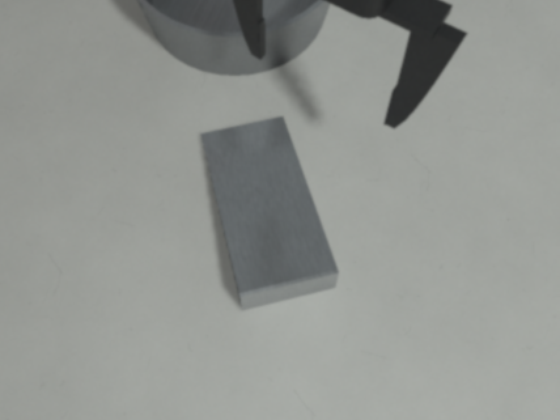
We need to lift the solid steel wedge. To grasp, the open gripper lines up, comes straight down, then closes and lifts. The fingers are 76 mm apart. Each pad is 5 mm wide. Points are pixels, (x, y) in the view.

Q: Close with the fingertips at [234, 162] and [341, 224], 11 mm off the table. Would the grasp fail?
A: Yes.
